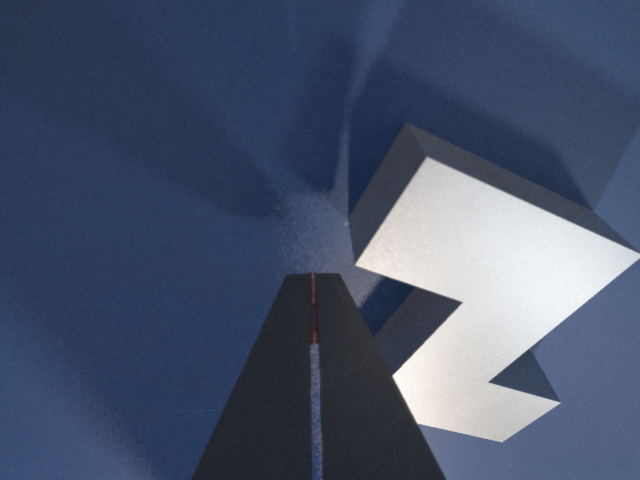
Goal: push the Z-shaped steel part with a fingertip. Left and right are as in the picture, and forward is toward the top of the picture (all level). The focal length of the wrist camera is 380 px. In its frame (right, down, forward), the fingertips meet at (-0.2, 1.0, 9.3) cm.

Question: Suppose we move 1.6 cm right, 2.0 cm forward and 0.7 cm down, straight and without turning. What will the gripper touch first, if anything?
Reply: The Z-shaped steel part

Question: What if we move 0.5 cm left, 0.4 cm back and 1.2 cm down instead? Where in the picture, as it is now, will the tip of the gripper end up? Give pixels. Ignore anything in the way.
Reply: (292, 261)

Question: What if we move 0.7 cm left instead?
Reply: (284, 280)

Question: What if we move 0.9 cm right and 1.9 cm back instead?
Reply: (347, 329)

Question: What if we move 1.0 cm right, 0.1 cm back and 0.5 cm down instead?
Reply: (351, 269)

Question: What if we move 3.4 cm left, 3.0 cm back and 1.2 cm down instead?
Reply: (204, 325)
